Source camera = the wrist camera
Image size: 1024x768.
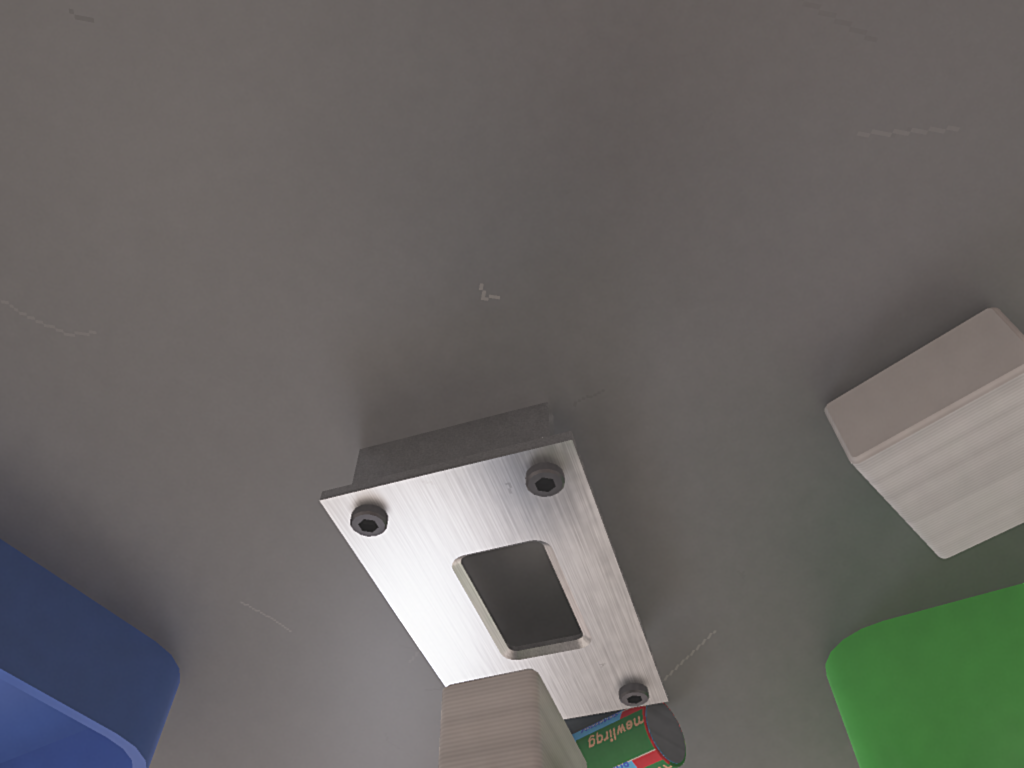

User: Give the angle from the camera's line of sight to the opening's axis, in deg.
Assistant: 54 degrees

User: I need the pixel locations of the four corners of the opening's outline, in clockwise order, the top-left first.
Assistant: (457, 562), (541, 544), (585, 642), (510, 657)

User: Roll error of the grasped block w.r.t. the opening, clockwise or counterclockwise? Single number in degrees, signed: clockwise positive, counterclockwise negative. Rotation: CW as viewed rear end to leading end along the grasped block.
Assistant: 0

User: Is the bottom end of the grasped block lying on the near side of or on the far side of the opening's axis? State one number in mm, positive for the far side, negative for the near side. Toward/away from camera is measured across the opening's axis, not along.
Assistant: -4.2

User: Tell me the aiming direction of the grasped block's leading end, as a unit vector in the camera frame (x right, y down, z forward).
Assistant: [-0.01, -0.61, 0.79]

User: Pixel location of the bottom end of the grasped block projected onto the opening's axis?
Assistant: (528, 740)

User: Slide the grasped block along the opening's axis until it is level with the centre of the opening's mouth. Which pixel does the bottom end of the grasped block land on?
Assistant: (516, 588)

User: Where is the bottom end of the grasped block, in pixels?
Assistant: (518, 724)

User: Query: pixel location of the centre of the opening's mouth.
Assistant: (524, 604)

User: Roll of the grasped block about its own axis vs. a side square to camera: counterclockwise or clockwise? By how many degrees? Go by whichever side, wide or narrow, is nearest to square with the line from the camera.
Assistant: Counterclockwise, 17 degrees

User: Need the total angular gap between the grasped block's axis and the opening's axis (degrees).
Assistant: 1 degree
